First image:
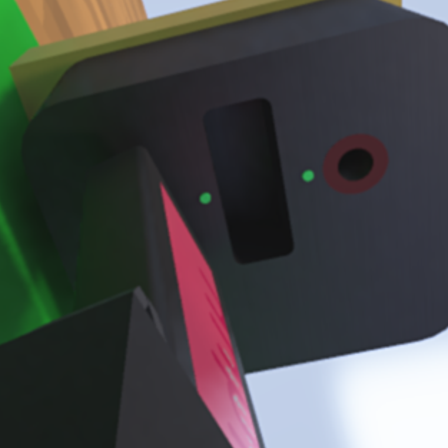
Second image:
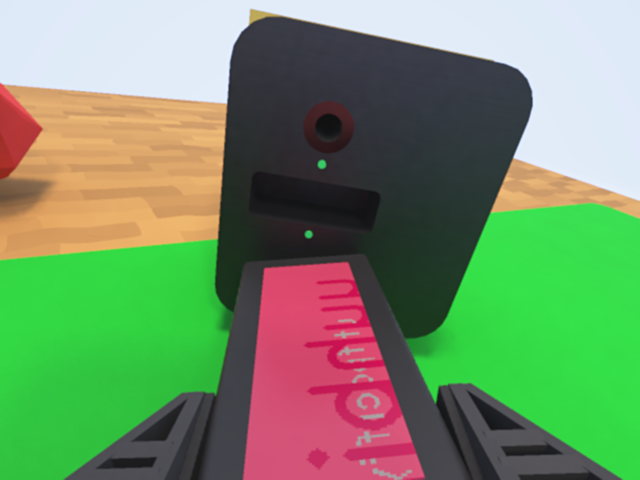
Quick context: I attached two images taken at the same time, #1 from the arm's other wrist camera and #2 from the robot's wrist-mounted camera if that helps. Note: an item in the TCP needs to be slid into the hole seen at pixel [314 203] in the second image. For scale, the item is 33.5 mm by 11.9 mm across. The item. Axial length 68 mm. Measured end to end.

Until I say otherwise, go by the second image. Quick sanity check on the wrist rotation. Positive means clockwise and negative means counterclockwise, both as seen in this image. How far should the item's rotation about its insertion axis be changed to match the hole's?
12°
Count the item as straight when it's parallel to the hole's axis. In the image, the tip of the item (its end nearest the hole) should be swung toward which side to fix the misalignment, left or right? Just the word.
right
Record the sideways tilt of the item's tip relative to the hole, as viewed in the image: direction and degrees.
Left, 4°
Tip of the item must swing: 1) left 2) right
2
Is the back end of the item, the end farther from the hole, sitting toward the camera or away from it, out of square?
Toward the camera
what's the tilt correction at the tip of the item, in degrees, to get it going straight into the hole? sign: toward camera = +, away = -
+4°
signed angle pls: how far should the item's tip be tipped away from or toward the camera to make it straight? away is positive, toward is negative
-4°
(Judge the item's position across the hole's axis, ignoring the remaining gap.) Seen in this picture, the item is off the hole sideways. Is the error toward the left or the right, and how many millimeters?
Toward the left, 1.8 mm
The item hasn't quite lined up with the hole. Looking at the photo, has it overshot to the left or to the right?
It has overshot to the left.
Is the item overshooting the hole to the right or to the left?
left
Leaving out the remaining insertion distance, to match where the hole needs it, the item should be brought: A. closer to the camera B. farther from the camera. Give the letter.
A
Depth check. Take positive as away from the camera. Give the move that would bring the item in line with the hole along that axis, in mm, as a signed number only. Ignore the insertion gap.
-19.3
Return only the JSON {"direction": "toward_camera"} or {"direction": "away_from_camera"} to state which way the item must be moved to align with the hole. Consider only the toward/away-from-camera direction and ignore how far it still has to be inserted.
{"direction": "toward_camera"}
